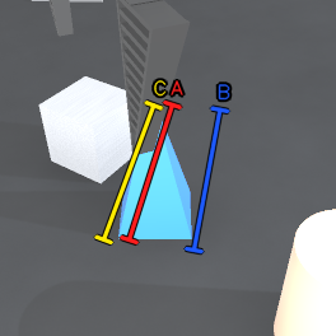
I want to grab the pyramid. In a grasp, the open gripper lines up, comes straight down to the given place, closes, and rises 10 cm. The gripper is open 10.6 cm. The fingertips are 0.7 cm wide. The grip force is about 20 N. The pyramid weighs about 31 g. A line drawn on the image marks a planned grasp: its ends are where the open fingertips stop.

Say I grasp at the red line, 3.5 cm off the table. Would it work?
Yes.
